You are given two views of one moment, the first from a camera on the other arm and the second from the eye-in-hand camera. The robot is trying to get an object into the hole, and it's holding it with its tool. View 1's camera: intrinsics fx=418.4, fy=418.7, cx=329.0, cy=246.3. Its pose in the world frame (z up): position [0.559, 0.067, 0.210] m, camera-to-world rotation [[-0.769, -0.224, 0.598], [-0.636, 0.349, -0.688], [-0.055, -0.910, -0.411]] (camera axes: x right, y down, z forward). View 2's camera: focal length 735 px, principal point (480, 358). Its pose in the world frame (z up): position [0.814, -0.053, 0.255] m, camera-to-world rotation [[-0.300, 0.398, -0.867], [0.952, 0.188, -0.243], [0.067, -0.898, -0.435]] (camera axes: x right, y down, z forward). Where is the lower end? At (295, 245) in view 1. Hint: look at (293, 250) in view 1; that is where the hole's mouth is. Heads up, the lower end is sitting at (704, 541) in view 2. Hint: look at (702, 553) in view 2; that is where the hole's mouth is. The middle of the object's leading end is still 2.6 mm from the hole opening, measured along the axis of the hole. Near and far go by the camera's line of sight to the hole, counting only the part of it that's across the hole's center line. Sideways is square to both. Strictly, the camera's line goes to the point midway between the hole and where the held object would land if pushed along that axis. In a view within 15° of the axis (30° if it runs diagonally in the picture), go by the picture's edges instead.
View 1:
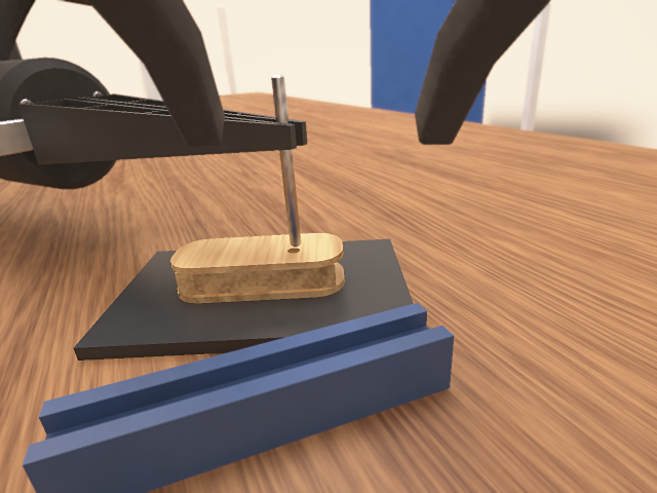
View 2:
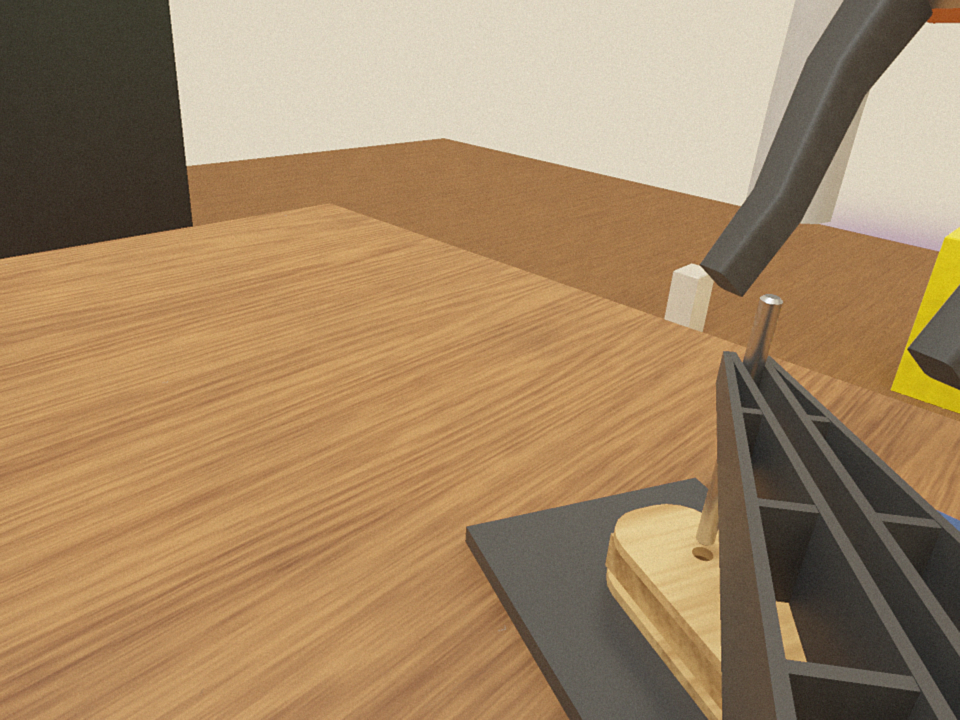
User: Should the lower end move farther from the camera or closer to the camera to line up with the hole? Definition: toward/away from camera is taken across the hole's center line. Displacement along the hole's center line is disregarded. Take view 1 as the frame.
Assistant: farther
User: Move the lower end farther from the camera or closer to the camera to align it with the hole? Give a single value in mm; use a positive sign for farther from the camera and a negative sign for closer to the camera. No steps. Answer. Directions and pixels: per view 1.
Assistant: 0.8
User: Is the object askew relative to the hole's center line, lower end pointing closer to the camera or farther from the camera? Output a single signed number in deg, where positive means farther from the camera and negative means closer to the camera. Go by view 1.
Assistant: 1
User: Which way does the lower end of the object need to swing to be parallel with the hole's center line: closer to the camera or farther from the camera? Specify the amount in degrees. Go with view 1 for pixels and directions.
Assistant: closer, 1 deg
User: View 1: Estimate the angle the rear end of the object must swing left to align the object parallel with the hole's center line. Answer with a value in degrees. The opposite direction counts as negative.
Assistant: -1
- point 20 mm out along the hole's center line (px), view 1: (288, 201)
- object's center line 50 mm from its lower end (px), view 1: (281, 111)
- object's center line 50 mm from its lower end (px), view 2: (757, 348)
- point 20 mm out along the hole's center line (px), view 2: (720, 483)
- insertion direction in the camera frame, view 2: [-0.07, 0.90, 0.44]
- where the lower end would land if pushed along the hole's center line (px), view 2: (702, 550)
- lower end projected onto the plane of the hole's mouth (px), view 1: (296, 251)
